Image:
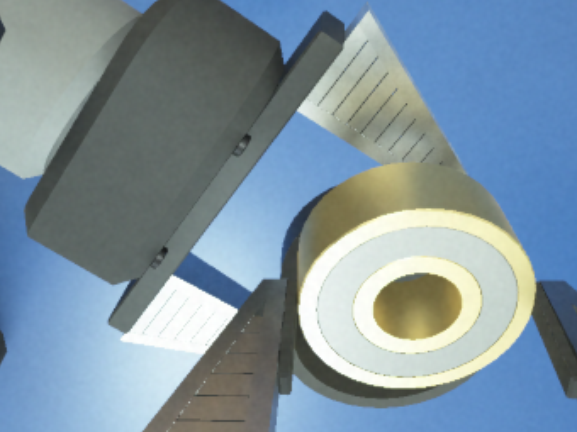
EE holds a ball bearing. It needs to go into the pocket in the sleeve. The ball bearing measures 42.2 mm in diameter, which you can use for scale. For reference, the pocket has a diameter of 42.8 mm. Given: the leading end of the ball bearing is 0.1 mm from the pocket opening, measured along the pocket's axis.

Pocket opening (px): (390, 332)
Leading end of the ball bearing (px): (403, 251)
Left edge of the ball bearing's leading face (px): (301, 271)
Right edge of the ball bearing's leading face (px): (507, 231)
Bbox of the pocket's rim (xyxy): [292, 256, 487, 398]
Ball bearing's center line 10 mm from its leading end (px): (412, 289)
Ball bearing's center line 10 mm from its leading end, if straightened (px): (412, 289)
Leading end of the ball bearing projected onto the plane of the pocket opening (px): (403, 250)
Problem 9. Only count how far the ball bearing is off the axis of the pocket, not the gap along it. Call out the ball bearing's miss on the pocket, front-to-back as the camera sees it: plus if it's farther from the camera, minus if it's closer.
-21.8 mm
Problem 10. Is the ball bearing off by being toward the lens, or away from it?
Toward the lens, 21.8 mm.
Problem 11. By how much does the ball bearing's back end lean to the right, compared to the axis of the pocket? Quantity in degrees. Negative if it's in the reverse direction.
0.0
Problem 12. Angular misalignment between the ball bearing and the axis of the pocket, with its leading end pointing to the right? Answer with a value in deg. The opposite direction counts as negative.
0.0
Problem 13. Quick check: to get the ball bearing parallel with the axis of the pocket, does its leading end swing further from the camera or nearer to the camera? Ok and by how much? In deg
0.0°
